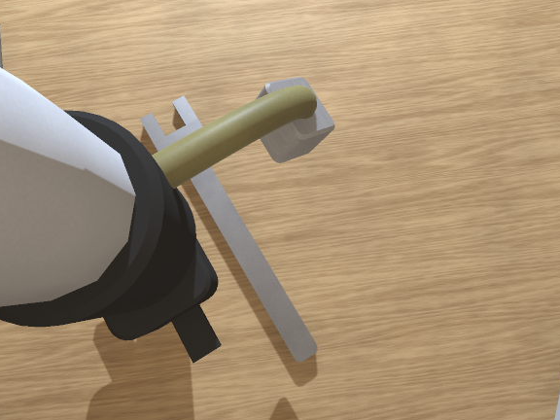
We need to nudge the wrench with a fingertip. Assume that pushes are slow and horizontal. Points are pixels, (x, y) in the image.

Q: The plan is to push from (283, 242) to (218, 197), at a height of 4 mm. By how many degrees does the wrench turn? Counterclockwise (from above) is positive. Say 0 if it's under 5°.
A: 0
